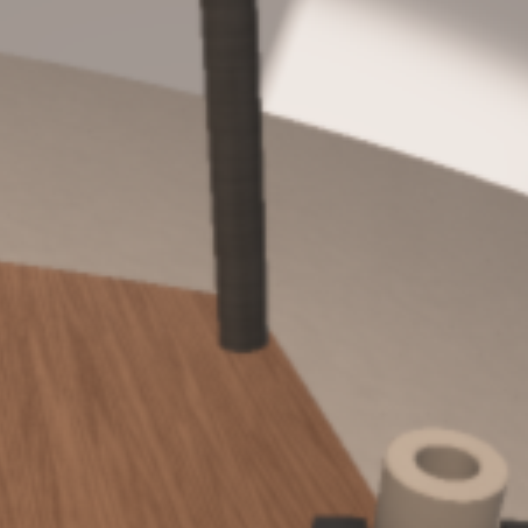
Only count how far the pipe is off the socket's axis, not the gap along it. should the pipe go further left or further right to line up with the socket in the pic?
further right
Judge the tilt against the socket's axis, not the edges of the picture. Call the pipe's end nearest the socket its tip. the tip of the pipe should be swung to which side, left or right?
left
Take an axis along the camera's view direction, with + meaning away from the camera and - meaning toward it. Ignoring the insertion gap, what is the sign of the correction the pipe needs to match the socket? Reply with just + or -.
-
